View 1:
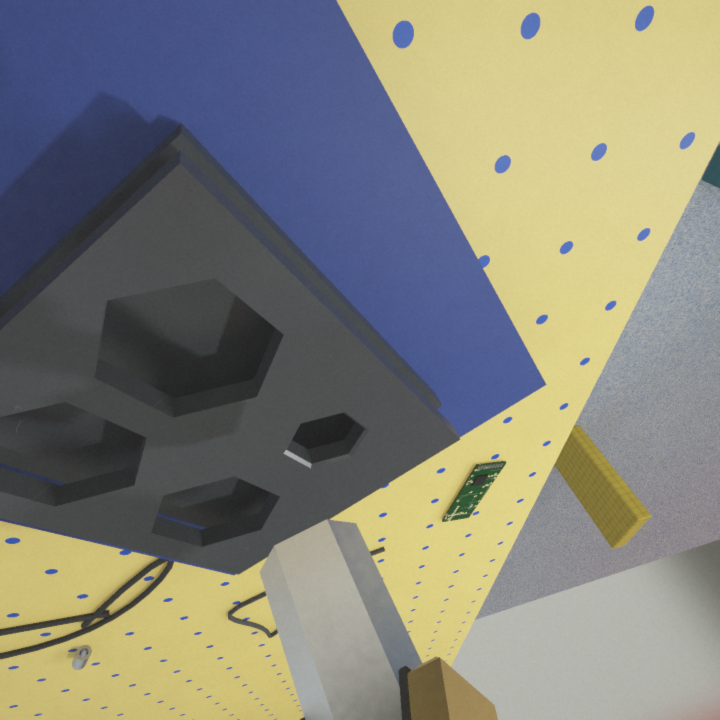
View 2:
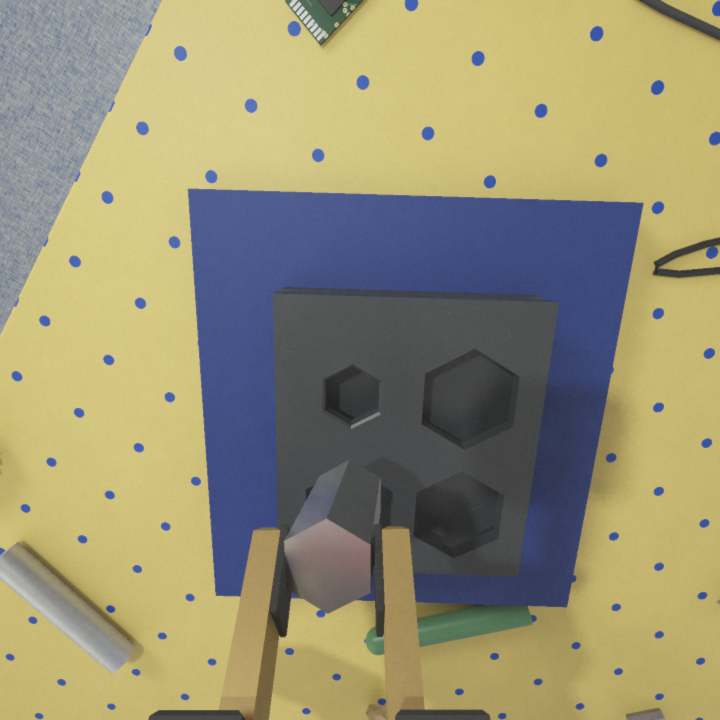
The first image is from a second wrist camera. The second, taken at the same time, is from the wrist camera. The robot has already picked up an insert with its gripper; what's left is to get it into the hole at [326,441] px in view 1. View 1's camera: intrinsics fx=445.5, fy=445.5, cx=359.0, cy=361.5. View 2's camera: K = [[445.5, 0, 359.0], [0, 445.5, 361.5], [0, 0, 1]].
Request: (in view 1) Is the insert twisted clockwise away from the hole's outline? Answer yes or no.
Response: No

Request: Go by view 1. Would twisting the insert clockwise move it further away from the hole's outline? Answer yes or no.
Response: No

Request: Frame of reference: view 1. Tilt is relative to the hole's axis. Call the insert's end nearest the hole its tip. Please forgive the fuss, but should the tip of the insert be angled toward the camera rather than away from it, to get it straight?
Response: No

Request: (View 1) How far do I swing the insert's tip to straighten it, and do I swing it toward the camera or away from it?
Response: 6°, away from the camera

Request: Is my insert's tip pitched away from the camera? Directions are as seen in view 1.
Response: No.

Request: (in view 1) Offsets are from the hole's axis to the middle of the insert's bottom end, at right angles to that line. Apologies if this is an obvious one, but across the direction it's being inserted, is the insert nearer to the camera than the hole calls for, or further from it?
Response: nearer

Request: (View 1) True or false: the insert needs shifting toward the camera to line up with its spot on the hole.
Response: False

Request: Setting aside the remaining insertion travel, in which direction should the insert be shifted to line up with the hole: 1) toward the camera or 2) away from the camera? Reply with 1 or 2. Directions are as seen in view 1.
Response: 2

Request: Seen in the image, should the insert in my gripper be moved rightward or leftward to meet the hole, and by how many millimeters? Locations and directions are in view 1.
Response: Rightward, 11.1 mm

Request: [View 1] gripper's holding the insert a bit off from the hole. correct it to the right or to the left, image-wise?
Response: to the right

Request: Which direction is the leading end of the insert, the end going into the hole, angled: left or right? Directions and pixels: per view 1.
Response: left

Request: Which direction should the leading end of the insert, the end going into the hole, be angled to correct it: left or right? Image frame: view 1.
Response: right
